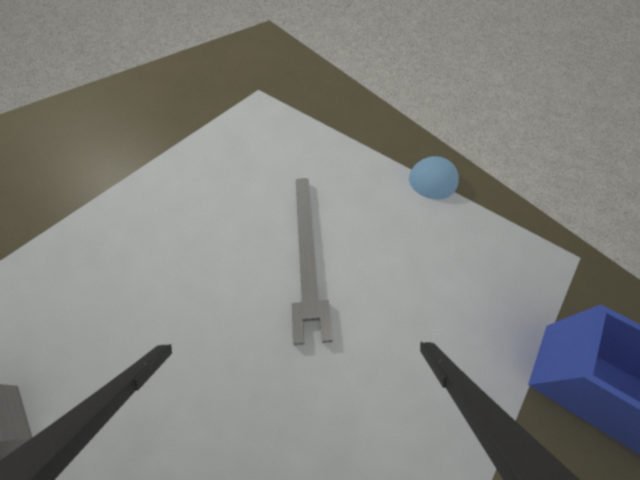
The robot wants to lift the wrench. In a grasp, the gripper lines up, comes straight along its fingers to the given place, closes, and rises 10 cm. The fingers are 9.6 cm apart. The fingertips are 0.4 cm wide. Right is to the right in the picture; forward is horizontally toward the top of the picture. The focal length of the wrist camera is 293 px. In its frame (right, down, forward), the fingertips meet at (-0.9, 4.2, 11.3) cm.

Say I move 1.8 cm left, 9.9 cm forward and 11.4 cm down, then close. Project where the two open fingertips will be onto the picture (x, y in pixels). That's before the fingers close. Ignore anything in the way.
(236, 257) and (343, 256)

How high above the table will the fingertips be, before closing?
0.6 cm

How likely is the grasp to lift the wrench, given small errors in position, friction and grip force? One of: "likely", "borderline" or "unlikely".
likely

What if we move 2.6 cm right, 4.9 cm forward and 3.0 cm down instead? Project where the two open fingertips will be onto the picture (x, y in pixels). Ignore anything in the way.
(263, 266) and (435, 264)
